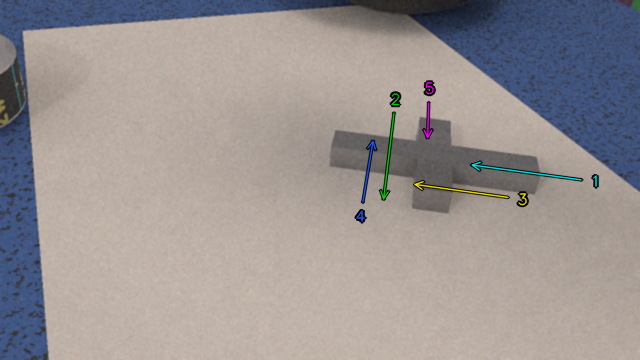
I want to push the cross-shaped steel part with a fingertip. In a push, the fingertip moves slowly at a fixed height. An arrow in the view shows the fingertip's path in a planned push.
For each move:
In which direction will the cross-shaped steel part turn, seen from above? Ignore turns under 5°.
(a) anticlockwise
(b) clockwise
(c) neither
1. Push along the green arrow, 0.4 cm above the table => a
